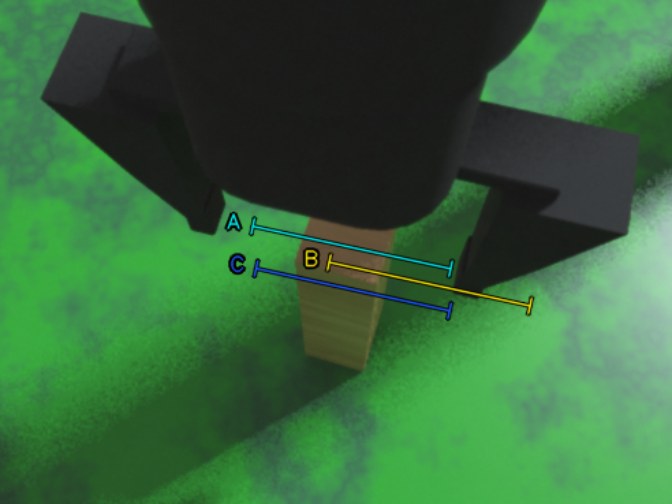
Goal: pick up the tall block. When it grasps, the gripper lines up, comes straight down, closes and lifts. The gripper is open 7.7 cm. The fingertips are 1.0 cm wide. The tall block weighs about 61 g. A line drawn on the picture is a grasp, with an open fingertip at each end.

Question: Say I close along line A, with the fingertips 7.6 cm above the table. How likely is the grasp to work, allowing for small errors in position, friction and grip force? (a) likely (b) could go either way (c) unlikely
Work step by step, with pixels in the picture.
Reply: Open fingertips: (252, 226) and (450, 268)
Way in: clear.
The fingers overlap it by 4.6 cm from their tips.
Width at the pads: 2.7 cm
Once gripped, the pads press on it head-on.
Weight: about 61 g
Center of mass: (346, 289), 1.3 cm horizontally from the middle of where it's gripped
The pads can hold that.
Answer: a
